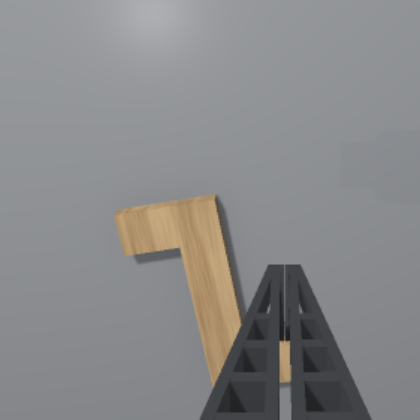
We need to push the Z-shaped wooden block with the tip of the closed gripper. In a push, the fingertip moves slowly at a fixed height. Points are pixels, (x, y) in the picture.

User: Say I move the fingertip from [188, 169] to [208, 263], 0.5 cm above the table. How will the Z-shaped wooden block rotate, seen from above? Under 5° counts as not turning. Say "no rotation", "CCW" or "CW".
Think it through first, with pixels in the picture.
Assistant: In the picture, it goes mostly down.
The center of mass is at [215, 296].
The push's line passes through the center of mass.
Pushing down, through the center of mass, slides it with almost no turn.
Answer: no rotation
